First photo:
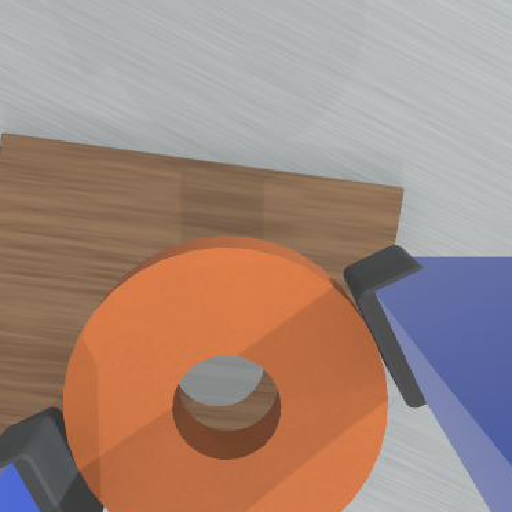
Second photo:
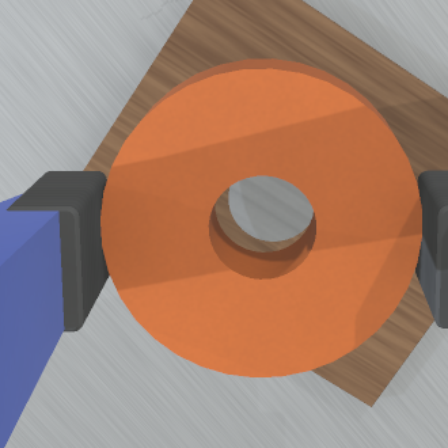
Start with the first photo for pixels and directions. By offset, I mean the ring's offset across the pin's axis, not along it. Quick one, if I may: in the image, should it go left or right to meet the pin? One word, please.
left

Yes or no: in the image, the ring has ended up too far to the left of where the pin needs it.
No
